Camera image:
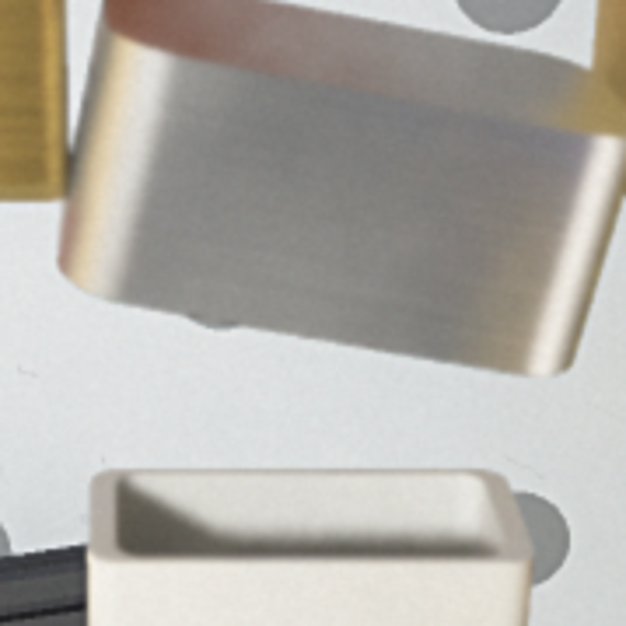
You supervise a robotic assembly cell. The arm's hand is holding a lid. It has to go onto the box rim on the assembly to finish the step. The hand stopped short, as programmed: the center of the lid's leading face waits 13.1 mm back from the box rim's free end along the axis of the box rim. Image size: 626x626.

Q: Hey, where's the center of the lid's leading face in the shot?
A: (308, 286)

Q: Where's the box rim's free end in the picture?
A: (305, 513)

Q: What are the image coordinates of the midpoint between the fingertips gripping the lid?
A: (337, 171)

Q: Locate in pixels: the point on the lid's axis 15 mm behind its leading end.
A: (365, 59)

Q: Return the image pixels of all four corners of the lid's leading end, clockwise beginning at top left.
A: (59, 192), (528, 278), (586, 390), (54, 295)

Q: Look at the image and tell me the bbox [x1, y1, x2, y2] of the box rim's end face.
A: [87, 468, 539, 563]

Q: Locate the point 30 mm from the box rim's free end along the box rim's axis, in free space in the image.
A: (321, 48)

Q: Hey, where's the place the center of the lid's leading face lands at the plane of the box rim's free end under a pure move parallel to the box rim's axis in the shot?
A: (302, 472)

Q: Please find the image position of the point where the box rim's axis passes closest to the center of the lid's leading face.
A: (311, 321)

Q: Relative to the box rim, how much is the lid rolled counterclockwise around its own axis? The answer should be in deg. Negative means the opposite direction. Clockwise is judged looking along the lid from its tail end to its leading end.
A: 0.7

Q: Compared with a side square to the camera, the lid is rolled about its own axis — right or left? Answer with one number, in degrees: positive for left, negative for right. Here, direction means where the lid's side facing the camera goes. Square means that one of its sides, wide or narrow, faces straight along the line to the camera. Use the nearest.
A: -10.7

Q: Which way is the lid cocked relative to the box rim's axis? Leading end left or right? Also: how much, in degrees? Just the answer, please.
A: left, 11.3 degrees

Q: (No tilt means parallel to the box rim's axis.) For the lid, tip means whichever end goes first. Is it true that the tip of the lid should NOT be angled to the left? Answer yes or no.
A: yes

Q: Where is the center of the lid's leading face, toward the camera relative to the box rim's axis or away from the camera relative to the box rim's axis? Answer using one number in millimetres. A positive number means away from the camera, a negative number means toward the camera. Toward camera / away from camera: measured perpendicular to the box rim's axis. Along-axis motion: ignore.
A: 5.6

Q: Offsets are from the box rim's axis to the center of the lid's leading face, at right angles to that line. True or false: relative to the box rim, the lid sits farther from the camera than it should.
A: True
